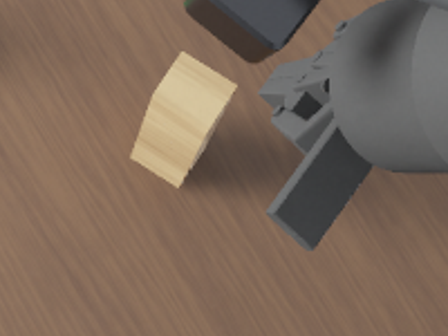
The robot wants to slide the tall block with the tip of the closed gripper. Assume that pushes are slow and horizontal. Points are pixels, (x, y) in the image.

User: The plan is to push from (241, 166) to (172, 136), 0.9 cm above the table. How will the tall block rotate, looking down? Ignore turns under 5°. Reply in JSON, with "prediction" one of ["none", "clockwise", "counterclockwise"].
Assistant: {"prediction": "counterclockwise"}
